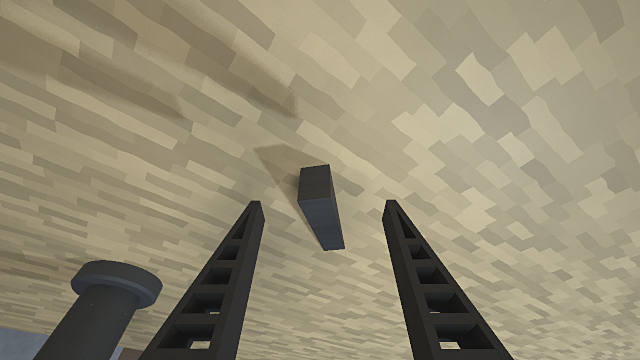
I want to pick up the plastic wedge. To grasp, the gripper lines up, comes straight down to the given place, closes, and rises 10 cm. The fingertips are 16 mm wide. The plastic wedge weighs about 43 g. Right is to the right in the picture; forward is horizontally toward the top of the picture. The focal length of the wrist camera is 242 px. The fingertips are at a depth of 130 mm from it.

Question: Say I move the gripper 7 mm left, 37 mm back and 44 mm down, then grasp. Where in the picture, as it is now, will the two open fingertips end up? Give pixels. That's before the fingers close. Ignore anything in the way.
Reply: [271, 200] and [355, 199]

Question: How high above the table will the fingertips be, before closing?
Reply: 15 mm

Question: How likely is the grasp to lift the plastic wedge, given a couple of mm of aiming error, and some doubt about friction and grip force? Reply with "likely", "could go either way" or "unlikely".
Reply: likely

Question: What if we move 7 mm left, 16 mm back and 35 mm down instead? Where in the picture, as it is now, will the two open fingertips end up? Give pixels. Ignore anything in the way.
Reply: [265, 188] and [360, 187]
